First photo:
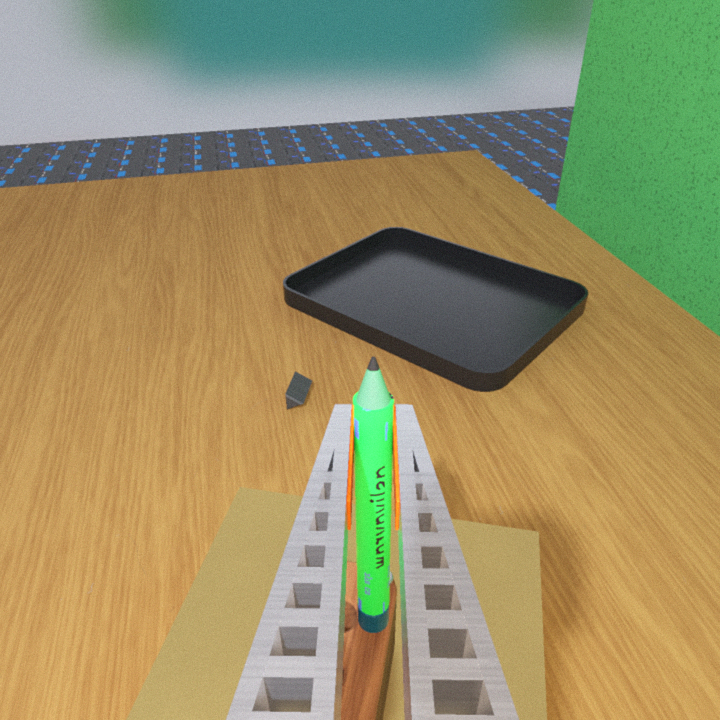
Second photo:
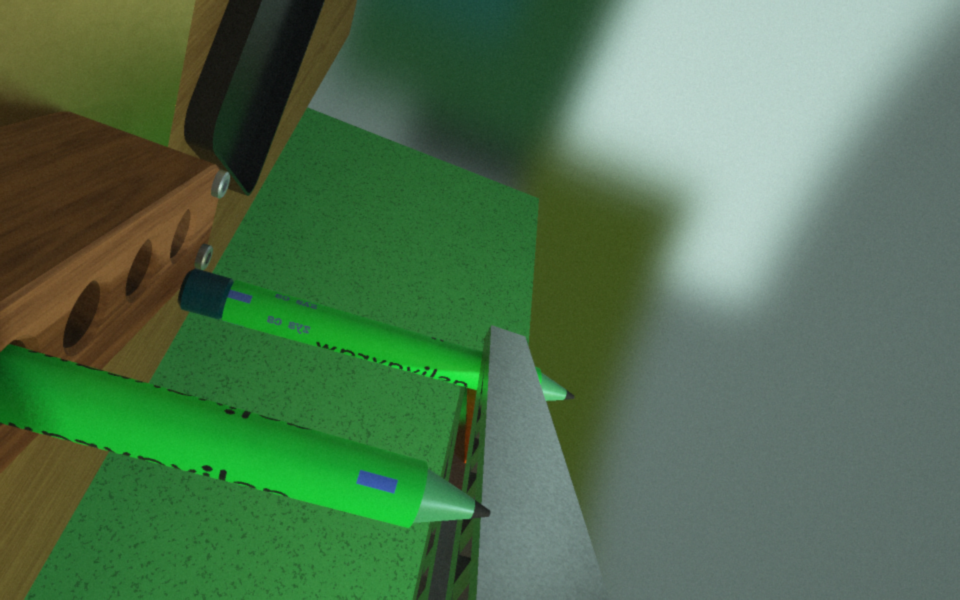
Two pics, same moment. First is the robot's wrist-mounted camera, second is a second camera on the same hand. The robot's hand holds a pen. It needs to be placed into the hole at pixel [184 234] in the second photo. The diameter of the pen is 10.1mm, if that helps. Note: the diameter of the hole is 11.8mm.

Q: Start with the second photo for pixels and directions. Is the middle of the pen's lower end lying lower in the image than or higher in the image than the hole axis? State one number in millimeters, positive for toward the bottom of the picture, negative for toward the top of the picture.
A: 11
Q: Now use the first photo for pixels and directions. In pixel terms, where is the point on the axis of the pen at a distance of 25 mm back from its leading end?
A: (373,570)
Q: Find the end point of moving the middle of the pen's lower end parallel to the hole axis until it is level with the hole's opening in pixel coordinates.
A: (373,626)
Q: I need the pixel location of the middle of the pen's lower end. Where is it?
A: (373,620)
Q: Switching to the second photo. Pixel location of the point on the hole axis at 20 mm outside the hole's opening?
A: (272,264)
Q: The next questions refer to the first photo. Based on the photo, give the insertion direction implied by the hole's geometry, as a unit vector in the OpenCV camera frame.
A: [0.01, 0.82, 0.58]
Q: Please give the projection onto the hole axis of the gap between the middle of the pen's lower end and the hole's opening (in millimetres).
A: 3
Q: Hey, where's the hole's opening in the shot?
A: (339,614)
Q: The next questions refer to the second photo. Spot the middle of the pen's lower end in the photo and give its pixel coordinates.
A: (184,287)
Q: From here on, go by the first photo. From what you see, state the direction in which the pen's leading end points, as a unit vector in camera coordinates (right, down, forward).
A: [0.01, 0.85, 0.53]
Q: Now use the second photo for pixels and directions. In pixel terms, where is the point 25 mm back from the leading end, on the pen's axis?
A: (293,318)
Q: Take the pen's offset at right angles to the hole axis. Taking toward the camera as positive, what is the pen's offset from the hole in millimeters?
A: -4 mm
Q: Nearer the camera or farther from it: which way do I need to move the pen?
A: Nearer the camera.
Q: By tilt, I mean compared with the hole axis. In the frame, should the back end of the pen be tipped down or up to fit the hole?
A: down
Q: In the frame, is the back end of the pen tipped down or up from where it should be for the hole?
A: up
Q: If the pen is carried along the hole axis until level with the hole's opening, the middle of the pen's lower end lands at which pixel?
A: (170,283)
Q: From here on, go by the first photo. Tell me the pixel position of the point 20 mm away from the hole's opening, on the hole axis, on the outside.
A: (337,577)
